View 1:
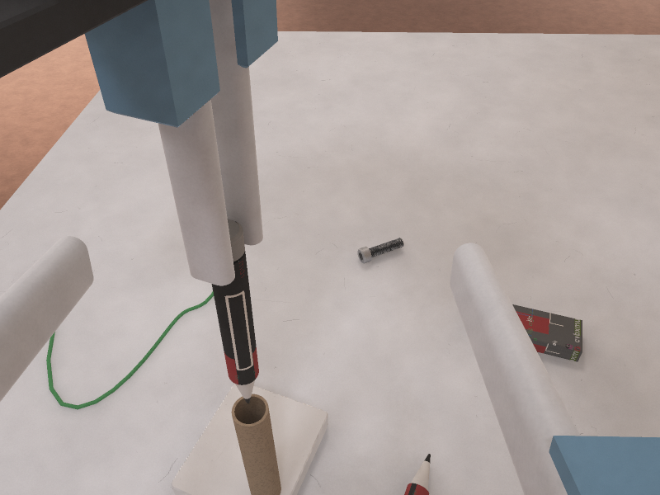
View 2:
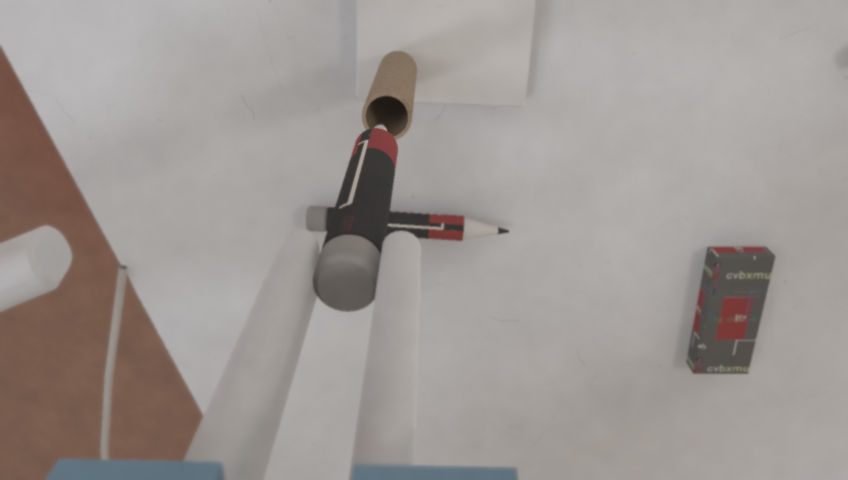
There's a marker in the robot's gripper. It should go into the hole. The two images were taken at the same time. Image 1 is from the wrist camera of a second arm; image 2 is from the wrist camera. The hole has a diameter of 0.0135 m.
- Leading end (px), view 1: (248, 402)
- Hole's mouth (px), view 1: (250, 409)
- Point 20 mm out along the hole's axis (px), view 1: (244, 382)
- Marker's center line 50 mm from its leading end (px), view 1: (236, 325)
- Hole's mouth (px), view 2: (386, 116)
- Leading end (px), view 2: (381, 125)
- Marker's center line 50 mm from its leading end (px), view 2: (367, 188)
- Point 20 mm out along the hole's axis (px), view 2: (382, 134)
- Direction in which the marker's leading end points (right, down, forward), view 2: [0.01, -0.45, 0.89]
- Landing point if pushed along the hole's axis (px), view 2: (383, 118)
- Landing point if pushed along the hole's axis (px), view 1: (250, 412)

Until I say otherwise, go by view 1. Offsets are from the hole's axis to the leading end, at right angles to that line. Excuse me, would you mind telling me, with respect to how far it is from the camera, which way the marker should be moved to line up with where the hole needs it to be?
Farther from the camera

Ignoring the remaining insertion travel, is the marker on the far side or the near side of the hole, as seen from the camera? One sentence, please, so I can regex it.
It is on the near side.

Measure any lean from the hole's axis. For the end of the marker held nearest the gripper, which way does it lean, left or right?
right

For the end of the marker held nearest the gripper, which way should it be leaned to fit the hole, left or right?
left

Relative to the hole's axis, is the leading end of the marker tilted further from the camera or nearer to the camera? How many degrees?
Further, 1.2°

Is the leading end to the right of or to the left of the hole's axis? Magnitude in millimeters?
Left, 0.2 mm

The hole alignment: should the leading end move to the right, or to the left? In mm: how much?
Right, 0.2 mm

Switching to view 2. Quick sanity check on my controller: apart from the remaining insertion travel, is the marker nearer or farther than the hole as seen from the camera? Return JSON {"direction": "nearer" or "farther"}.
{"direction": "farther"}

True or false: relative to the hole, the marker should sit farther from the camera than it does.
False
